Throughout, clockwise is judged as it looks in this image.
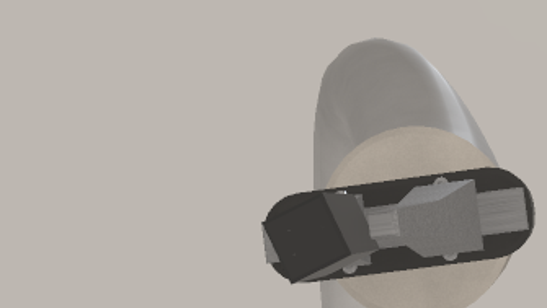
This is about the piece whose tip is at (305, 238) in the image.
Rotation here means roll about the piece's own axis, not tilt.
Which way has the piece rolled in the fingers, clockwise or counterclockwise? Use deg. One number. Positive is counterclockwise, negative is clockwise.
18
